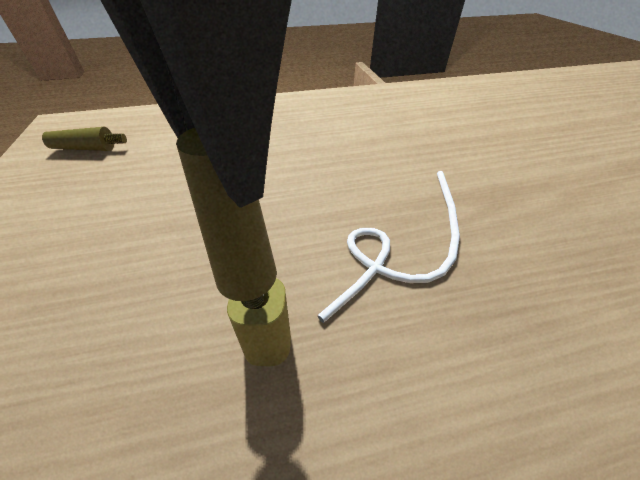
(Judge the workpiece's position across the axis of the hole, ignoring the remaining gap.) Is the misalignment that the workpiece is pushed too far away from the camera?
No
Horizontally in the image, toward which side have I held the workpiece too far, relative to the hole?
The left.
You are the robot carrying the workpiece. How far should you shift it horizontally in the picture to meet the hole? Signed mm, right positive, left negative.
+1.6 mm
